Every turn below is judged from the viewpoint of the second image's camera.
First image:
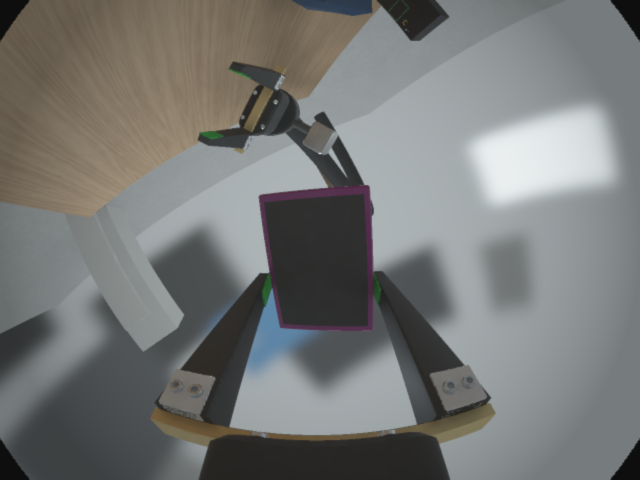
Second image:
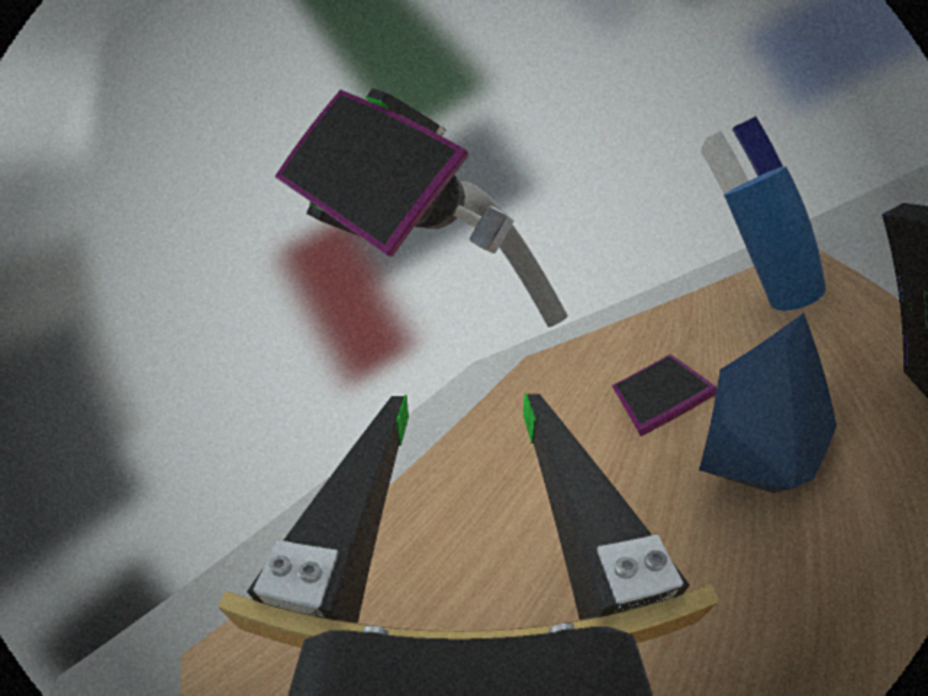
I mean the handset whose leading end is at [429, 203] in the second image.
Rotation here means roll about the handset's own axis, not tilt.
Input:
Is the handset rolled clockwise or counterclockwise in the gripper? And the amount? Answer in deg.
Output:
Clockwise, 10°
